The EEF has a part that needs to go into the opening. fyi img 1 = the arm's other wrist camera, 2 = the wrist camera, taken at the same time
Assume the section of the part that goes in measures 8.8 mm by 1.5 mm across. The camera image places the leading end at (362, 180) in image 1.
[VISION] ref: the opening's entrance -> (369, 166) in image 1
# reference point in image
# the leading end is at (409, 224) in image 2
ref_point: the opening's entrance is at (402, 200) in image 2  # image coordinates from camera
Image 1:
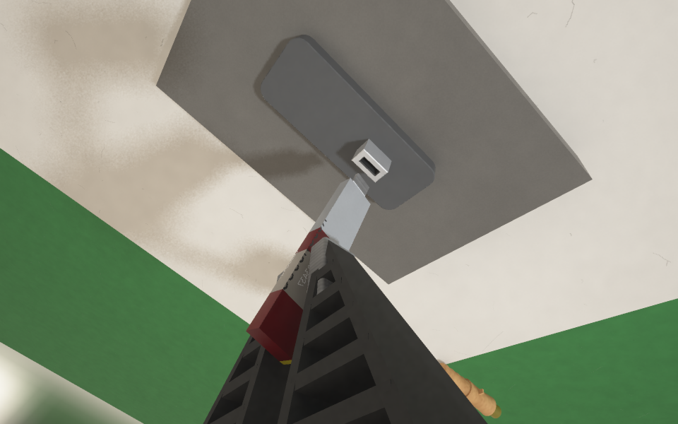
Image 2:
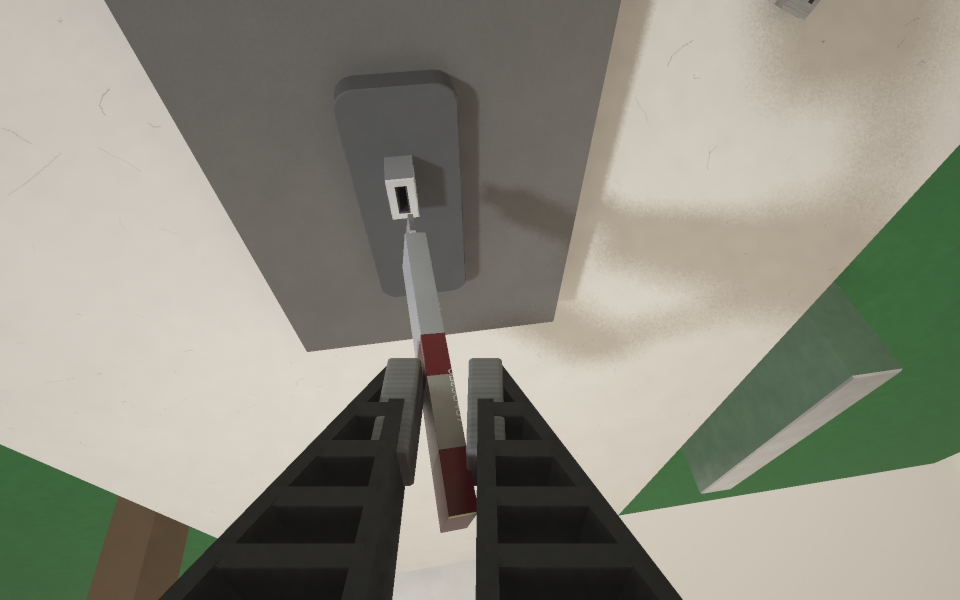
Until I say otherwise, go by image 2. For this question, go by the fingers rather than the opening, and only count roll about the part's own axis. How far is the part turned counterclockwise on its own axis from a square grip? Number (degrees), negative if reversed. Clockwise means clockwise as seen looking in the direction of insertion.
-10
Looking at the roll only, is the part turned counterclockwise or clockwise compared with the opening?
Clockwise
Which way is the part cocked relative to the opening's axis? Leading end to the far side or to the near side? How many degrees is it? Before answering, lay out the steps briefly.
Leading end at (409, 224)
50 mm back along its center line: (433, 368)
If it were straight, that would be at (420, 366)
The difference has a component of 3.5 px to the far side
At about 2.06 px/mm, that's 3.5 / 2.06 = 1.7 mm
Its rear end leans asin(1.7 / 50) = 2° that way, so its leading end points to the near side
Final answer: Near side, 2 degrees
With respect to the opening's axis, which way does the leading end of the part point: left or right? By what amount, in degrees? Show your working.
Leading end at (409, 224)
50 mm back along its center line: (433, 368)
If it were straight, that would be at (420, 366)
The difference has a component of 12.8 px right
At about 4.14 px/mm, that's 12.8 / 4.14 = 3.1 mm
Its rear end leans asin(3.1 / 50) = 4° that way, so its leading end points left
Final answer: Left, 4 degrees
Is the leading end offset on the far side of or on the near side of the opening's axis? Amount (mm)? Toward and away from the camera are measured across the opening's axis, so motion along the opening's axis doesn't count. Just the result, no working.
Near side, 0.3 mm
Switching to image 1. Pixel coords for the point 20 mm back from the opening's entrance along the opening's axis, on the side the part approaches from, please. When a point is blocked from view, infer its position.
(360, 188)
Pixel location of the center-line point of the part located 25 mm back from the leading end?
(345, 212)
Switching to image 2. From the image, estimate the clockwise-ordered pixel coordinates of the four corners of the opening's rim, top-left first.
(396, 188), (405, 187), (409, 211), (400, 212)
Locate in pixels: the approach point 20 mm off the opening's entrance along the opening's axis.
(405, 244)
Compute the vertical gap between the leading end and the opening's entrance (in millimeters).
11.5 mm
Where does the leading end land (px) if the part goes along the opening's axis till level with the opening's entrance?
(407, 199)
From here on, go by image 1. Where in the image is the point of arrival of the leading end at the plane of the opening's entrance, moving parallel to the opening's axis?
(367, 168)
